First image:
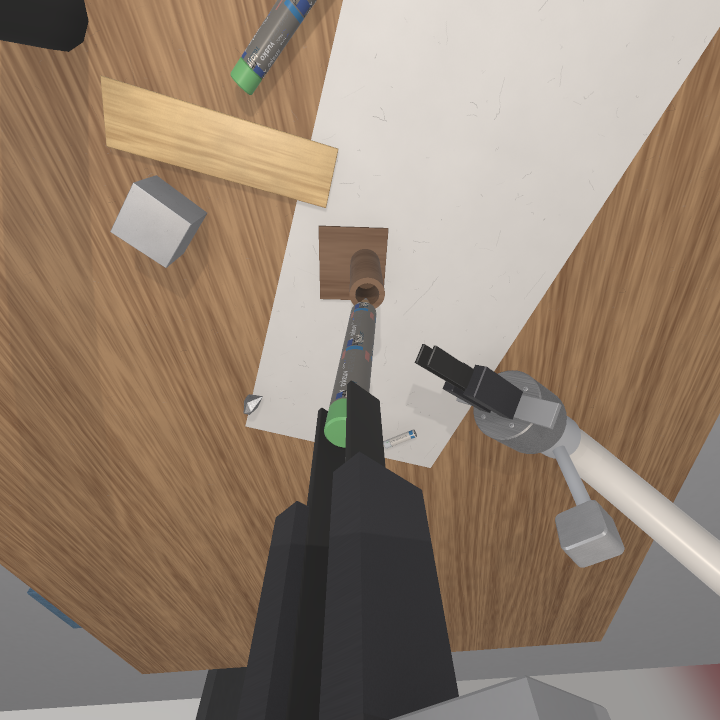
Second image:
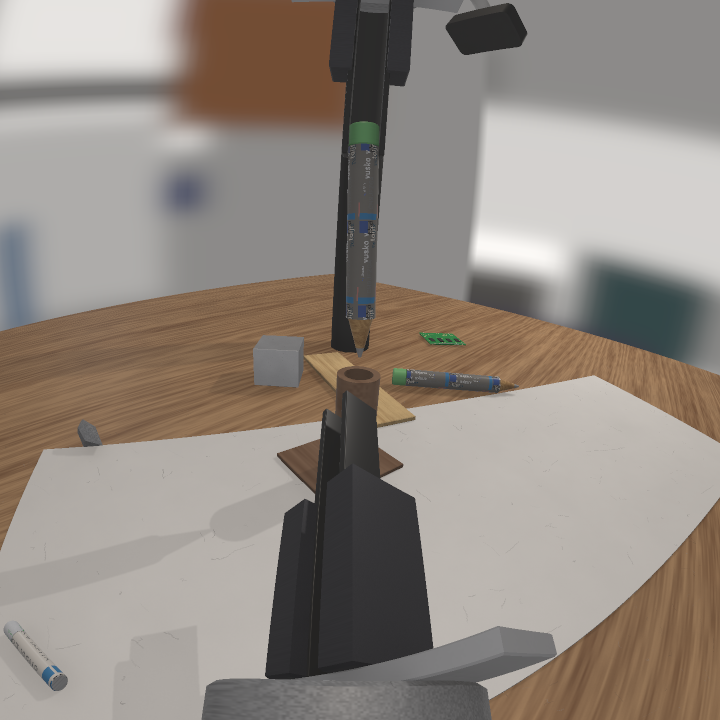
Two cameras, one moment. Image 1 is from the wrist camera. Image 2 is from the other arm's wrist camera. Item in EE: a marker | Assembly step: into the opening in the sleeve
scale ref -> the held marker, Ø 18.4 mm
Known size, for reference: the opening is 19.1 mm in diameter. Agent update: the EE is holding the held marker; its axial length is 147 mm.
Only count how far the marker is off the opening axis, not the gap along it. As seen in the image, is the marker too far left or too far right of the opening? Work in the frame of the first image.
Too far left

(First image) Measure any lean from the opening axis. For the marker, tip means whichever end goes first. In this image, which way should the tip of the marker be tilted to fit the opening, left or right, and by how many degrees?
Left, 5 degrees
